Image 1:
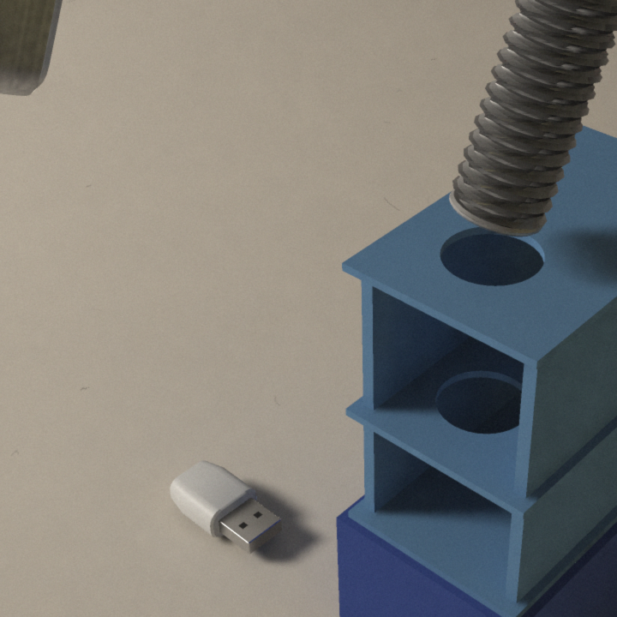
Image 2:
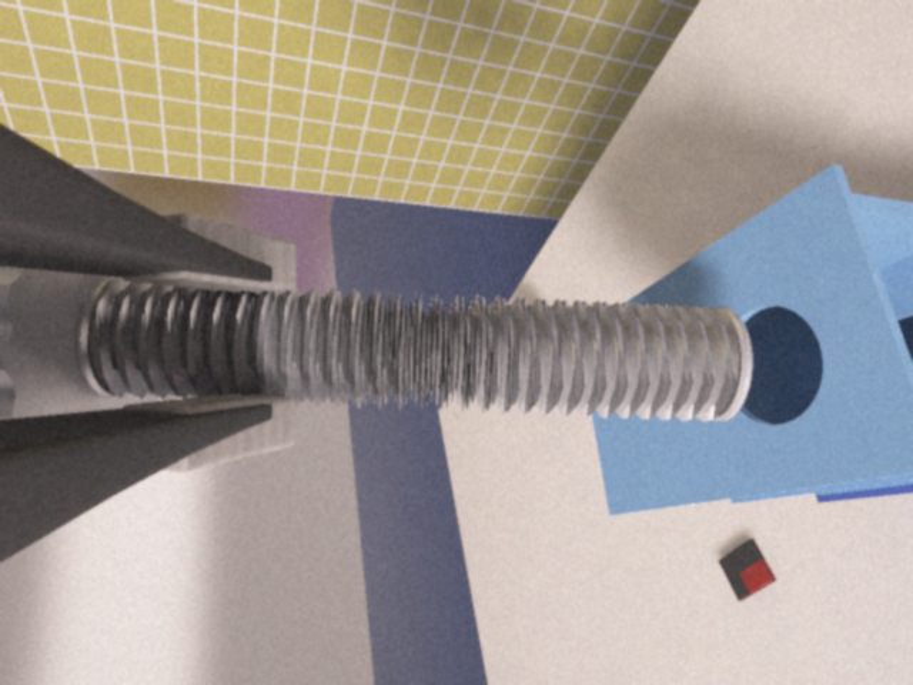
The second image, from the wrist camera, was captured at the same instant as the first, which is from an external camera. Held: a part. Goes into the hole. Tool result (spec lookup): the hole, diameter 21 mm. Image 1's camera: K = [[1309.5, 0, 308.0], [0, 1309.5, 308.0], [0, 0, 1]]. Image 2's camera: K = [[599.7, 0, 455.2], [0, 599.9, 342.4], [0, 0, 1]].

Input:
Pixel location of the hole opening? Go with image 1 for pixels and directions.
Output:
(492, 255)
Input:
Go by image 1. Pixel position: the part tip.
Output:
(495, 213)
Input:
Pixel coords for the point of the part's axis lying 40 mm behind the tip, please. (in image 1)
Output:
(565, 21)
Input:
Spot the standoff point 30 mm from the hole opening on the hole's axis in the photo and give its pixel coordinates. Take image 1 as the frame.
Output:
(499, 123)
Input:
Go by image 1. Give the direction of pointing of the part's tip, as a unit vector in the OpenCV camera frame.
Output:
[-0.25, 0.84, 0.49]
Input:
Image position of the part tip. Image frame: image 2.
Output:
(723, 364)
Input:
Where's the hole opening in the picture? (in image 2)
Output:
(767, 364)
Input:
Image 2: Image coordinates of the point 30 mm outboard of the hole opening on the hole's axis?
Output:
(625, 363)
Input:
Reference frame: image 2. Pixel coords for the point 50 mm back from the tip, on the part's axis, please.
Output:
(428, 351)
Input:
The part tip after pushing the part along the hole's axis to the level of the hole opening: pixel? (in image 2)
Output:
(767, 364)
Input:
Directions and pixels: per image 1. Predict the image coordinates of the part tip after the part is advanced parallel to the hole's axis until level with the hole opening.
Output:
(492, 255)
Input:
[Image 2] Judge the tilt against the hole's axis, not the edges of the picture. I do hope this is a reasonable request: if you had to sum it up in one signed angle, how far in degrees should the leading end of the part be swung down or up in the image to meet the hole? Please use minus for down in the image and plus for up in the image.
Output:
+1.8°
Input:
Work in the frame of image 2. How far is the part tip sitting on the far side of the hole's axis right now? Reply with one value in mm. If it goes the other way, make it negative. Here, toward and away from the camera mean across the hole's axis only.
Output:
0.1
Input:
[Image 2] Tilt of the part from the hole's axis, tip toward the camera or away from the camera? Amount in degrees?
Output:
Toward, 18.0 degrees
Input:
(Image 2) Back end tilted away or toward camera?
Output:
away
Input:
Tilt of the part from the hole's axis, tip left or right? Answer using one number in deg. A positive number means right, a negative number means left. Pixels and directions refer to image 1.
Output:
-15.4
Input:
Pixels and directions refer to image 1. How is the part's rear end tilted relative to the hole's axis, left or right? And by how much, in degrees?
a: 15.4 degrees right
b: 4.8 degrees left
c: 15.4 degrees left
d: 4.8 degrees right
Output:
a
